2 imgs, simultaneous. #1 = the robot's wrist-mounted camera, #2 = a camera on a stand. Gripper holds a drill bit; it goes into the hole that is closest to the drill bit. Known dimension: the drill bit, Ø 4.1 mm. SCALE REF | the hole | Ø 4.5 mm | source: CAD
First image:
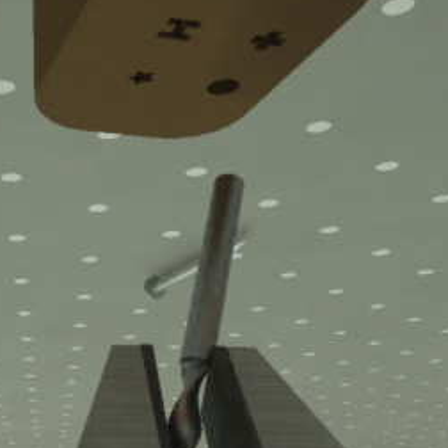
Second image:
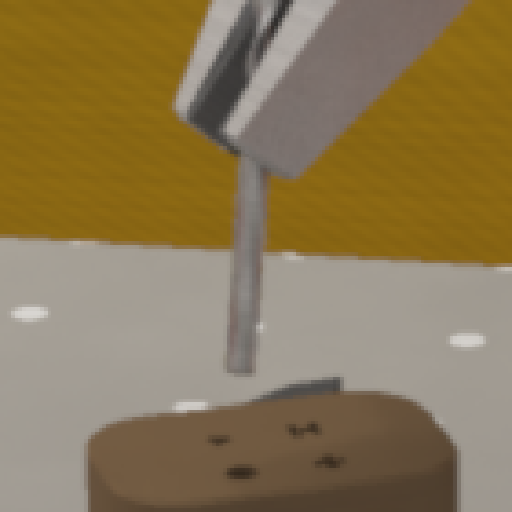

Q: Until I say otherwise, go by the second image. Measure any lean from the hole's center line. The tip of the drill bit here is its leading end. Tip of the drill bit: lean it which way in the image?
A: Right
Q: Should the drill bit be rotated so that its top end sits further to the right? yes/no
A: no
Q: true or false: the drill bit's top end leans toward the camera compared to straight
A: false
